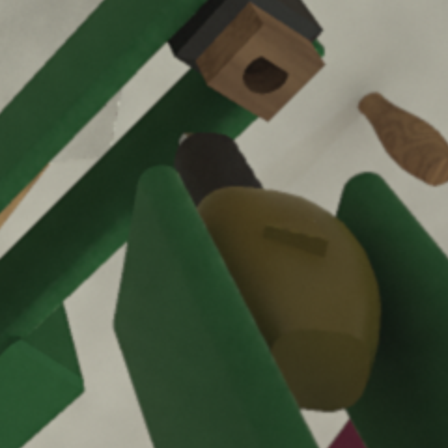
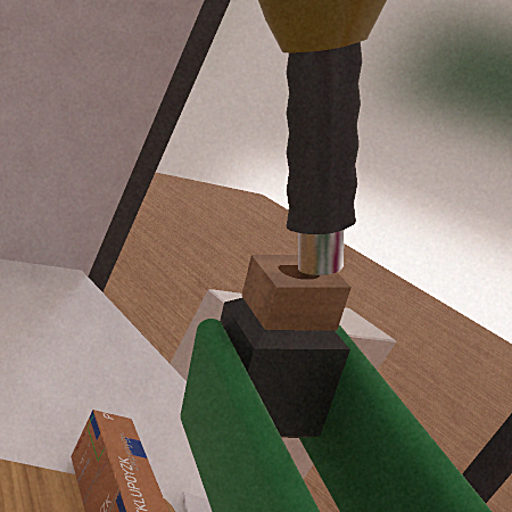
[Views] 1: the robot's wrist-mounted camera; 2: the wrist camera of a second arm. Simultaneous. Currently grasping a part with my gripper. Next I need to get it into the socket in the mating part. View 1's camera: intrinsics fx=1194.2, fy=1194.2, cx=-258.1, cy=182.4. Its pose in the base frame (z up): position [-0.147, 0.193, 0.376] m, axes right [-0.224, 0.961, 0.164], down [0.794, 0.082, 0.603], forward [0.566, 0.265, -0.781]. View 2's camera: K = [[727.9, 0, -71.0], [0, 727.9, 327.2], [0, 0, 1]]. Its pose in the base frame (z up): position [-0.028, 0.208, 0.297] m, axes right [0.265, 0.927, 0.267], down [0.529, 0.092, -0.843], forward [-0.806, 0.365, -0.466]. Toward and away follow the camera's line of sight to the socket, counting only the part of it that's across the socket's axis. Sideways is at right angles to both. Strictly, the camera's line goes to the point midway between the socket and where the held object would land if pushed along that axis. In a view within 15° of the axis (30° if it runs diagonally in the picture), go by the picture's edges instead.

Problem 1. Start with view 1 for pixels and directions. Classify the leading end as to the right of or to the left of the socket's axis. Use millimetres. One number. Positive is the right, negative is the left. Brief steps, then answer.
Leading end at (199, 144), socket at (265, 74)
Gap along the axis ≈ 5.1 mm
Pushed straight in, it lands at (190, 123)
Its miss has a component of 89.4 px to the left
Scale that way ≈ 9.35 px/mm
Offset = 89.4 / 9.35 = 9.6 mm
Final answer: -9.6

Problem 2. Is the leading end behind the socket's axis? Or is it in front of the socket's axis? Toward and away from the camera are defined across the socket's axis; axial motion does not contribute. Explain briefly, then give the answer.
View 1: leading end at (199, 144), socket at (265, 74)
View 2: leading end at (319, 267), socket at (299, 270)
Let g be the gap along the axis, d the offset away from view 1's camera, and s the offset to the right in view 1
s ≈ -9.6 mm
In view 1 it looks 3.6 mm out along the axis: 0.52 g + 0.85 d + 0.05 s = 3.6
In view 2 it looks 0.7 mm out along the axis: 0.91 g + 0.01 d + 0.41 s = 0.7
Solving: g = 5.1 mm, d = 1.7 mm
Final answer: behind

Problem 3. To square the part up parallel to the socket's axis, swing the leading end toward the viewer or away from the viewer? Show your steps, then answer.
If it were straight, the part would be seen about 33° from end-on
It's seen about 20° from end-on
Its back end leans 33 - 20 = 13° toward the viewer, so its leading end points away from the viewer
Final answer: toward

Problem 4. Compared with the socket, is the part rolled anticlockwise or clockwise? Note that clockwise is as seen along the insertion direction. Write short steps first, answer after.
Across its leading end, its midline runs from (178, 143) to (221, 146)
Matched to the socket, that would run from (183, 133) to (216, 156)
So it's rolled about 31° anticlockwise
Final answer: anticlockwise
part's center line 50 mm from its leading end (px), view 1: (305, 350)
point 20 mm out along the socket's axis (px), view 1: (319, 166)
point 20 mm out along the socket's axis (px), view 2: (344, 111)
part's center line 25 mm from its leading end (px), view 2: (324, 32)
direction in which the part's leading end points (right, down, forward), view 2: [0.19, 0.90, 0.39]
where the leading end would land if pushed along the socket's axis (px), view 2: (307, 307)

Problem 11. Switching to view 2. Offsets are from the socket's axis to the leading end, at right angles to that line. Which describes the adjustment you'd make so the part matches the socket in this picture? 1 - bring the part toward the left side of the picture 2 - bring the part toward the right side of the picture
1

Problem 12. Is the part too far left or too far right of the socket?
right

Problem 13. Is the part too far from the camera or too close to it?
Too close to the camera, by 9.5 mm.

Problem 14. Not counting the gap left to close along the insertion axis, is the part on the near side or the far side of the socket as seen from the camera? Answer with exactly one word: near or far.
near
